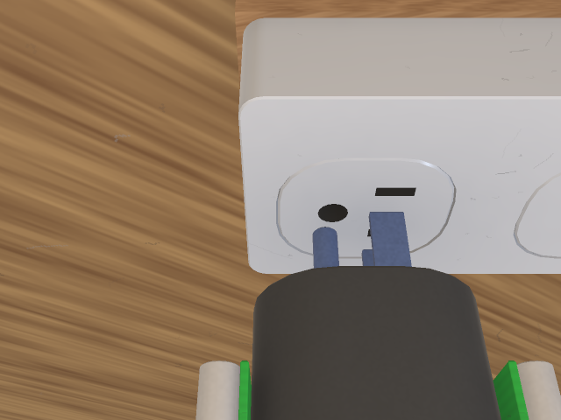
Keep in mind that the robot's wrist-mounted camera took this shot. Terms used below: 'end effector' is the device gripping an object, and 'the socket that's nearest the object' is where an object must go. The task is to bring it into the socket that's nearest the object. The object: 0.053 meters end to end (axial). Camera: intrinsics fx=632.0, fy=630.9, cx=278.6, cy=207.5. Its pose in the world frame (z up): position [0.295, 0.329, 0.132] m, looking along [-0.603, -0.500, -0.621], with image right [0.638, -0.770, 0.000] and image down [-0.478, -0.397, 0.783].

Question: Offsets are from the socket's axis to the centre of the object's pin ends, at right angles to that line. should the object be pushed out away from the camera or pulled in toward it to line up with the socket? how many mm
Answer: pulled in toward the camera, 4 mm
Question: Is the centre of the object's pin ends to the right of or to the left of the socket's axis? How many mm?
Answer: 2 mm left
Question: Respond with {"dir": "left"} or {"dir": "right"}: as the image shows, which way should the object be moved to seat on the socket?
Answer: {"dir": "right"}
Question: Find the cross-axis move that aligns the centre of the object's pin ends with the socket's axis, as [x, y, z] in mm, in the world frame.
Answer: [3.9, 1.4, 0.0]
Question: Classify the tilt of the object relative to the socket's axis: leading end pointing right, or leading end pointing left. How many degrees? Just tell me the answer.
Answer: 0°
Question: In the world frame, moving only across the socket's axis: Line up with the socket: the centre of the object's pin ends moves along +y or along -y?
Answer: +y
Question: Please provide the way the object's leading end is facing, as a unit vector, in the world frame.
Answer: [0.02, 0.01, -1.00]
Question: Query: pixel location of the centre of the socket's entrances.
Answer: (363, 213)
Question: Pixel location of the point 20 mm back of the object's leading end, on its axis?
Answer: (363, 326)
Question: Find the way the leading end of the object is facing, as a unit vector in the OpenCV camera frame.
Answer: [0.00, -0.80, 0.60]
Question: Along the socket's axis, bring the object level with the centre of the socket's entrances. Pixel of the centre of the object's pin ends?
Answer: (354, 225)
